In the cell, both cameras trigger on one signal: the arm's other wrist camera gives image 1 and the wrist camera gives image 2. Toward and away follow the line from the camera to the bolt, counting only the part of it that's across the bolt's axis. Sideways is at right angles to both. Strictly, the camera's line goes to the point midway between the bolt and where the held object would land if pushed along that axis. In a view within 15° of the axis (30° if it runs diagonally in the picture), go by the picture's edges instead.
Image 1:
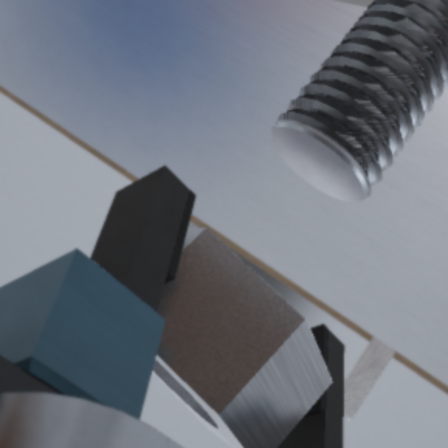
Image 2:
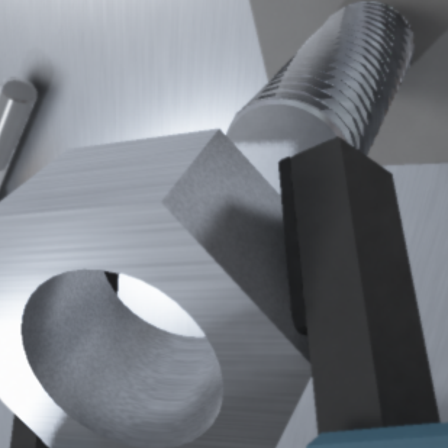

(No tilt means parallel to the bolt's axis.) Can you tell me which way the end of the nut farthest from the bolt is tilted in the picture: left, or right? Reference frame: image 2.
Right

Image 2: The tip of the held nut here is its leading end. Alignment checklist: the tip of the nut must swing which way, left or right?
right

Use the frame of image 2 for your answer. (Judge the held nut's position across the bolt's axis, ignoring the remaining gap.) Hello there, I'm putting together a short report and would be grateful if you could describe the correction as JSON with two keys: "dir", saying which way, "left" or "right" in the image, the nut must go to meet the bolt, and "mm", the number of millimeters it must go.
{"dir": "right", "mm": 3.8}

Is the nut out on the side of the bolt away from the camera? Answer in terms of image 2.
Yes

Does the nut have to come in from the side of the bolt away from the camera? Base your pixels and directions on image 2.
Yes

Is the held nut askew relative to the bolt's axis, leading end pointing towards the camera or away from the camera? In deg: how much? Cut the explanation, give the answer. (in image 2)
8° away

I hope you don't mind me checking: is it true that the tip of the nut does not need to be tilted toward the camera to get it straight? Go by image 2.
No
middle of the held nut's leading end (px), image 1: [245, 300]
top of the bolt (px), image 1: [316, 165]
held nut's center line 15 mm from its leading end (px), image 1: [190, 358]
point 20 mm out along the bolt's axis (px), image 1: [256, 245]
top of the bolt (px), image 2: [284, 163]
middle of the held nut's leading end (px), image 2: [177, 264]
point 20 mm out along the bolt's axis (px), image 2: [240, 224]
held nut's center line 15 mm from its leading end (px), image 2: [135, 333]
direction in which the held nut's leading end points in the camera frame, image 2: [0.33, -0.38, 0.86]
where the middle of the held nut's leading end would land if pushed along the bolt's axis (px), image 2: [251, 170]
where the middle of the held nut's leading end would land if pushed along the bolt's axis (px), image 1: [330, 186]
